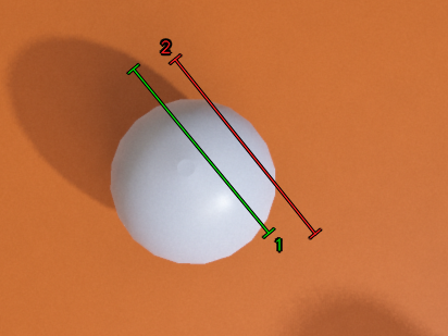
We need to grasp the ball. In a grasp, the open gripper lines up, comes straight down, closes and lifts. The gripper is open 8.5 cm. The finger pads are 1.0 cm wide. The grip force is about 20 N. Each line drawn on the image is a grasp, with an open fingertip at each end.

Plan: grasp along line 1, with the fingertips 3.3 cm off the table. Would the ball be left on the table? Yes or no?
No
